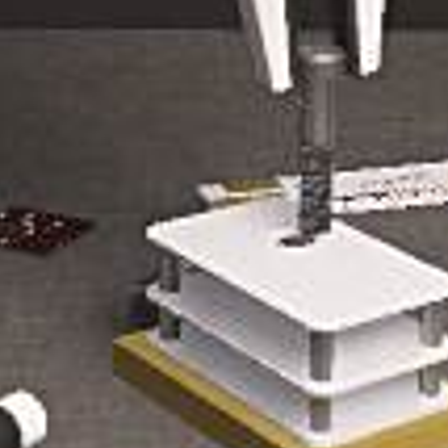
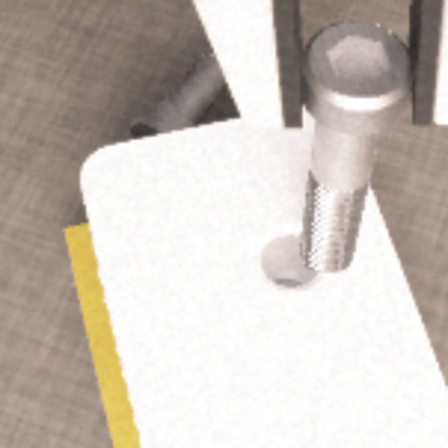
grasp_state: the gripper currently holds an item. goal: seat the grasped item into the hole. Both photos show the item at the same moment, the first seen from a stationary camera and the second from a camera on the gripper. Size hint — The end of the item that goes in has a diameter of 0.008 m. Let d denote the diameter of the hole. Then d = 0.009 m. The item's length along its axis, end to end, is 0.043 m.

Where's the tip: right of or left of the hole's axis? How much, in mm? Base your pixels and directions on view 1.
Right, 4.6 mm
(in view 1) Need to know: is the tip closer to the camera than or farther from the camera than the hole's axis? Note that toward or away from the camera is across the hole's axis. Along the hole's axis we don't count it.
Farther
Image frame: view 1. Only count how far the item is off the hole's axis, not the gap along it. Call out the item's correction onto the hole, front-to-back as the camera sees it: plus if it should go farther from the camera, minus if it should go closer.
-2.0 mm
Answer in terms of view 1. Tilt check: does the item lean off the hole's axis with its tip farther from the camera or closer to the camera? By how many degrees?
0°
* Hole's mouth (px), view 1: [294, 237]
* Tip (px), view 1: [315, 230]
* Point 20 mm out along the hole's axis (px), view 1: [296, 154]
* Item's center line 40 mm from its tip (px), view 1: [318, 63]
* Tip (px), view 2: [327, 252]
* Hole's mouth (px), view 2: [290, 256]
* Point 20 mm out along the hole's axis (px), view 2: [299, 180]
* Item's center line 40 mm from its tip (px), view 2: [356, 77]
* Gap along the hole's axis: 1.0 mm
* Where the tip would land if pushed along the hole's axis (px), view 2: [326, 256]
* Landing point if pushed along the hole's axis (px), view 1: [315, 234]
